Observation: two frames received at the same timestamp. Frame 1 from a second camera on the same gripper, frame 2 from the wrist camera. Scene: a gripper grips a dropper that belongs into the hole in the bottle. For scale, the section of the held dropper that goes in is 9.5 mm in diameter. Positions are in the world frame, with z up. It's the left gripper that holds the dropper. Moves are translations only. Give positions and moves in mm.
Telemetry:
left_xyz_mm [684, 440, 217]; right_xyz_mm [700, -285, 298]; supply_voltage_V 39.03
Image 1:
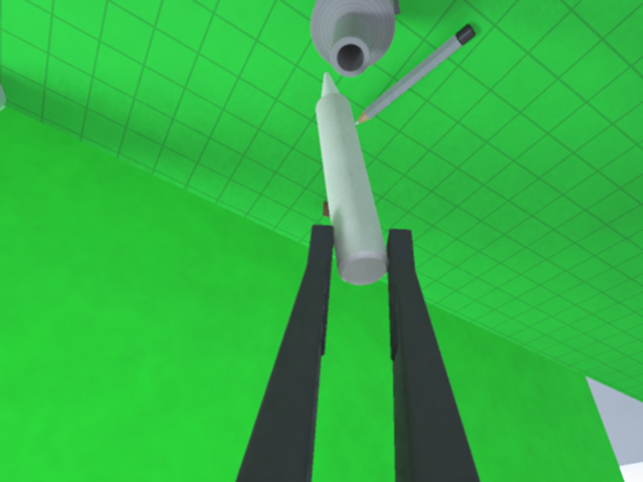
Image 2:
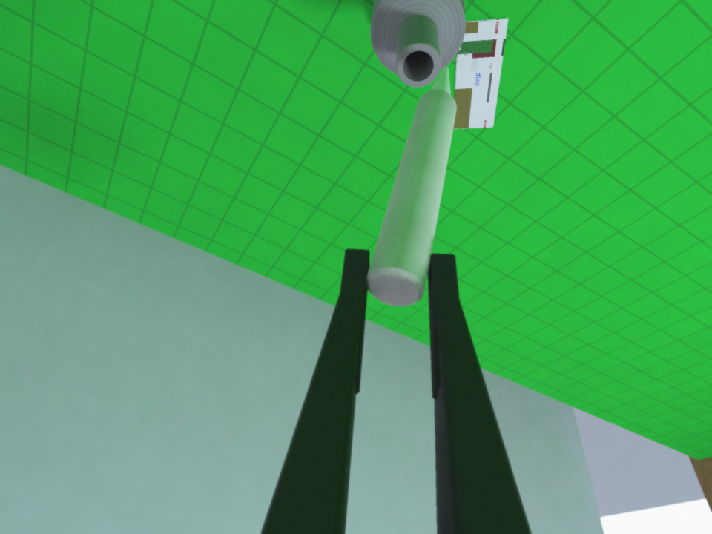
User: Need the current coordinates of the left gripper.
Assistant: [684, 440, 217]
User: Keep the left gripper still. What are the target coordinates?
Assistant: [684, 440, 217]
